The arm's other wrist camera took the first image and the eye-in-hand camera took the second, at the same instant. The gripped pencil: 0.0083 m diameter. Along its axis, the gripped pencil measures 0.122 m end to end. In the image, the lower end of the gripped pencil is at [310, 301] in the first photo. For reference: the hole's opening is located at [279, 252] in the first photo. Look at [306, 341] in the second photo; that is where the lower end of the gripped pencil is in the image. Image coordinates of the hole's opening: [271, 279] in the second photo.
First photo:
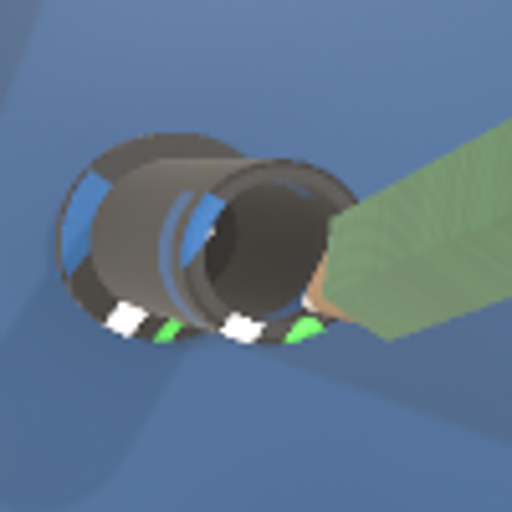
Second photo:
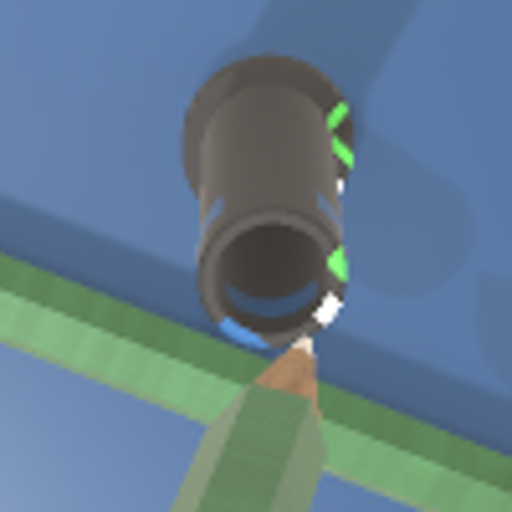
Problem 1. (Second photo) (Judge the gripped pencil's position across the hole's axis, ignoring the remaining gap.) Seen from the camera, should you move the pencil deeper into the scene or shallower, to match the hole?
Shallower

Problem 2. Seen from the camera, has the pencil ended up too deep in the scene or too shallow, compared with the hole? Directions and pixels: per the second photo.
Too deep

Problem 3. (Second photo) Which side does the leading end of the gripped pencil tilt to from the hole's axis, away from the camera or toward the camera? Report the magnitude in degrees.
away, 1°

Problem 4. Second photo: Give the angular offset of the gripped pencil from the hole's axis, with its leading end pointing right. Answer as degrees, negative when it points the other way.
9

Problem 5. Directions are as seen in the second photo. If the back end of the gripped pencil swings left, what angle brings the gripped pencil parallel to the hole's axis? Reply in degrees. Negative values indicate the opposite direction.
-9
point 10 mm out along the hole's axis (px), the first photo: [316, 257]
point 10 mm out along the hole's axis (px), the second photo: [273, 323]
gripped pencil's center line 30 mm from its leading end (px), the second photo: [245, 498]
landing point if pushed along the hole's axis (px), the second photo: [302, 290]
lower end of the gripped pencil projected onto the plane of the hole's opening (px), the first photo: [267, 292]
